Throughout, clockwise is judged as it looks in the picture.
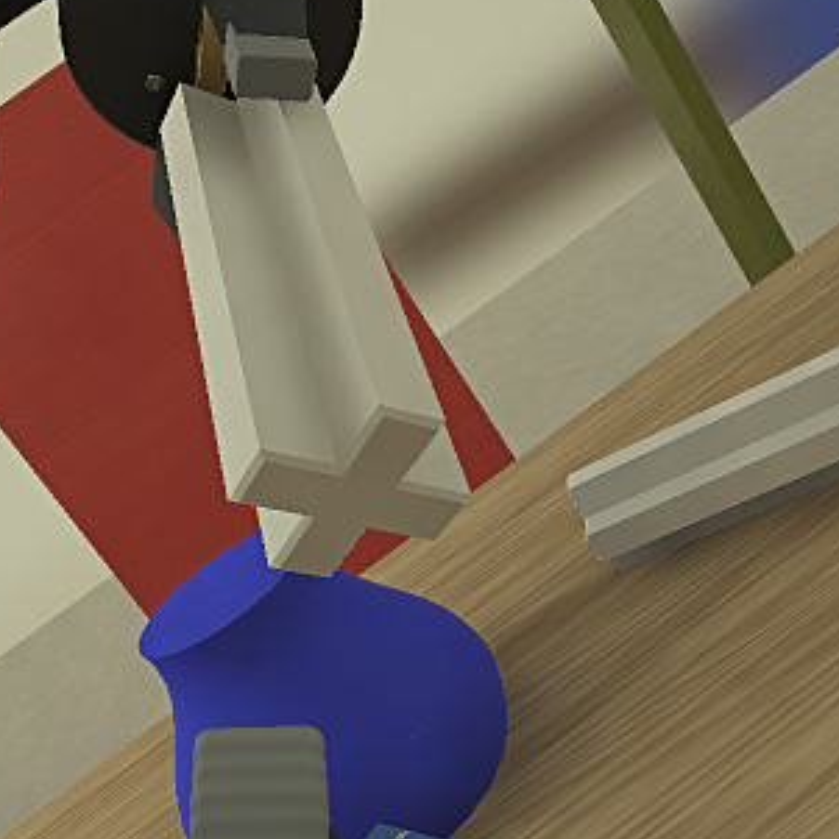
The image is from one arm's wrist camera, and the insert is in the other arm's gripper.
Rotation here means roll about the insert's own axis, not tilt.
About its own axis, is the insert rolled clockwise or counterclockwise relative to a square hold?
clockwise
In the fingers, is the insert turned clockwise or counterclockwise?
clockwise
